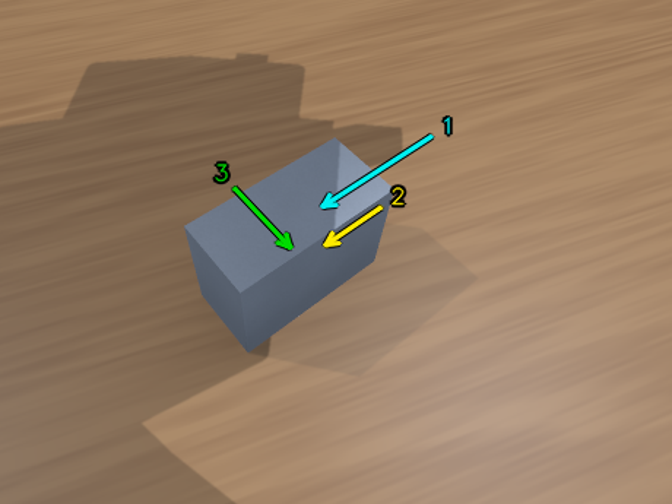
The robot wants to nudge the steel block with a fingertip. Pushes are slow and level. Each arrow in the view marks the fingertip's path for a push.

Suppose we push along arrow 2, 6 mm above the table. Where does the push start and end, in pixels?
From (380, 207) to (325, 244)

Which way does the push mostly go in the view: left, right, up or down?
left

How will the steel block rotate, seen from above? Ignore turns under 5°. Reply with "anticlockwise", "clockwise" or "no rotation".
no rotation
